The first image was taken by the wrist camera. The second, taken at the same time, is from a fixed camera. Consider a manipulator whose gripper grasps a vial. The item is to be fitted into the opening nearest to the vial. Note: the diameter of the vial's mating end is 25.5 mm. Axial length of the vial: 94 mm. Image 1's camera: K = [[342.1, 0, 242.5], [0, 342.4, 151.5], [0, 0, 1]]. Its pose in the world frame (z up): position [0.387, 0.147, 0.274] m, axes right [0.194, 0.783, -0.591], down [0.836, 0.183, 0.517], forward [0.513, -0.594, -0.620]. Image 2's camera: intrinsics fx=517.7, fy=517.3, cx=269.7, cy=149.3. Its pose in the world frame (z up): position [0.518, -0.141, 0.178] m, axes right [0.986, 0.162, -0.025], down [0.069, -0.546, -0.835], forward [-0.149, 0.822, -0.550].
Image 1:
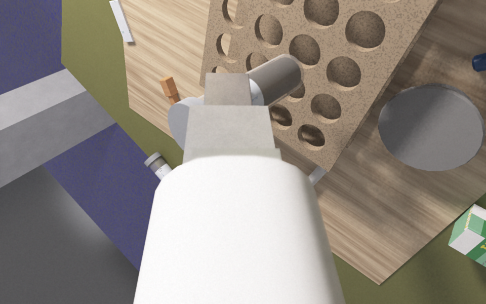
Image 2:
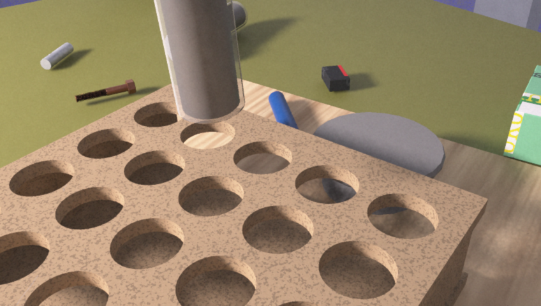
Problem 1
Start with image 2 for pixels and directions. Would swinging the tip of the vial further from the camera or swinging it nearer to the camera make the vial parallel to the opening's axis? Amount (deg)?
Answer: nearer, 1°
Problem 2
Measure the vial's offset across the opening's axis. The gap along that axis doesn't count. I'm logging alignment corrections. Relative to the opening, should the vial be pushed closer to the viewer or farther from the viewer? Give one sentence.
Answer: It should be pushed closer to the viewer.
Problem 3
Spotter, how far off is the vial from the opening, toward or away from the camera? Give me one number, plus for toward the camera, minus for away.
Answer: -6.5 mm
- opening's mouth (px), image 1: (304, 51)
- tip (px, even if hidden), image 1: (288, 72)
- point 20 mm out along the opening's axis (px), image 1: (290, 61)
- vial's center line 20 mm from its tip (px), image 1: (271, 82)
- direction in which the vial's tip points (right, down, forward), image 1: [0.62, -0.46, 0.63]
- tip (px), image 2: (211, 107)
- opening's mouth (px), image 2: (211, 195)
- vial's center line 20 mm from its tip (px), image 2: (203, 58)
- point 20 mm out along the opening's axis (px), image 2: (206, 153)
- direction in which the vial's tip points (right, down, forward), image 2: [0.08, 0.82, 0.56]
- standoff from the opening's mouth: 36.1 mm
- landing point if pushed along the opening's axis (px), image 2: (219, 184)
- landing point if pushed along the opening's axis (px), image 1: (313, 54)
